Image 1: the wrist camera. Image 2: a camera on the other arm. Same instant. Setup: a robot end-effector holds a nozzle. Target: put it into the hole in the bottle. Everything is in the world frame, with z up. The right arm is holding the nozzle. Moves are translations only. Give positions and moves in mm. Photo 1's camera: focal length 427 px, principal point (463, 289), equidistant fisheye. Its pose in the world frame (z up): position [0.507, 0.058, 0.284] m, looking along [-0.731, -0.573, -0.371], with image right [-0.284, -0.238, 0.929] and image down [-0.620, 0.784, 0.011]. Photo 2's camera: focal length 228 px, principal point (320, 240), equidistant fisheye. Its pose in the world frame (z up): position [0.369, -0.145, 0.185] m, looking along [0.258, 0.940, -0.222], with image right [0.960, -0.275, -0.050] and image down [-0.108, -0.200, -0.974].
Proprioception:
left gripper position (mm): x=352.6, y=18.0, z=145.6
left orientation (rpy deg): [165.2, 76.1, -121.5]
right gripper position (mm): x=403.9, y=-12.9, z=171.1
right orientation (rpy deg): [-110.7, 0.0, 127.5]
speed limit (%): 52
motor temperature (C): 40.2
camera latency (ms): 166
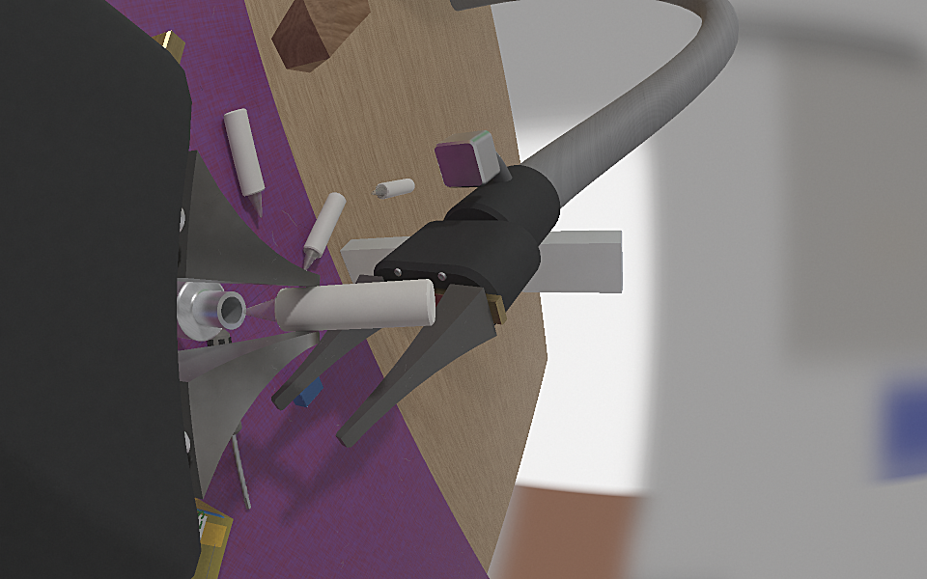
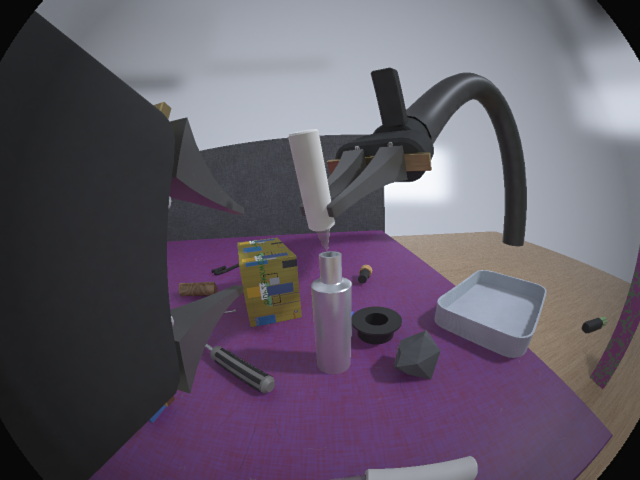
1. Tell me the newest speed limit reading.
52%

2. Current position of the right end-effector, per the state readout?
x=403.9, y=-12.9, z=171.1
